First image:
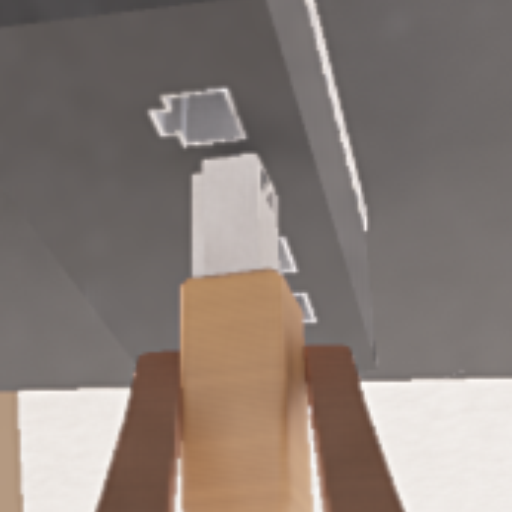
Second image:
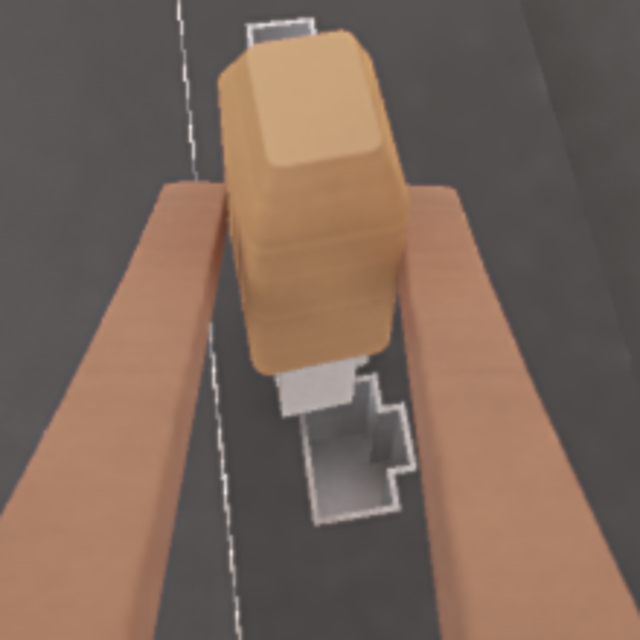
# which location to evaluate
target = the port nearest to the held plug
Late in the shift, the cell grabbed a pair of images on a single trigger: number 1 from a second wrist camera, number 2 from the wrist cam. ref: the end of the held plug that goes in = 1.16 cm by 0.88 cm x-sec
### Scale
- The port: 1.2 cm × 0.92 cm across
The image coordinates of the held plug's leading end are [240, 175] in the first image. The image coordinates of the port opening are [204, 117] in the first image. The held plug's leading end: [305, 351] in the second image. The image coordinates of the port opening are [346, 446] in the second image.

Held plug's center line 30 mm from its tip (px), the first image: [247, 430]
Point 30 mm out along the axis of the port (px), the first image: [207, 370]
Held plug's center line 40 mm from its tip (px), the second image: [311, 131]
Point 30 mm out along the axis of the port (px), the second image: [360, 315]
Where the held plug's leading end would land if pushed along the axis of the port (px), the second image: [305, 368]
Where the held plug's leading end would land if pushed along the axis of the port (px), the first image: [239, 145]
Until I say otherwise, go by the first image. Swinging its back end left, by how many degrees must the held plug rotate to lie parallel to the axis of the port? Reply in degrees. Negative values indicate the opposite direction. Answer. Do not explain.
0
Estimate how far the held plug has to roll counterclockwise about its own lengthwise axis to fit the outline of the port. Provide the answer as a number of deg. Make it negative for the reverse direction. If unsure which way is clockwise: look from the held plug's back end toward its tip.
-3
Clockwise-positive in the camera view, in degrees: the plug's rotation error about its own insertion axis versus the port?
-3°
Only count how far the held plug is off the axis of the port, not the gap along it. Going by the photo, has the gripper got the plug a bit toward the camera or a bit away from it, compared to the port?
A bit away from the camera, 7.6 mm.
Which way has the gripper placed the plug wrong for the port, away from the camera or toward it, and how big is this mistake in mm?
Away from the camera, 7.6 mm.
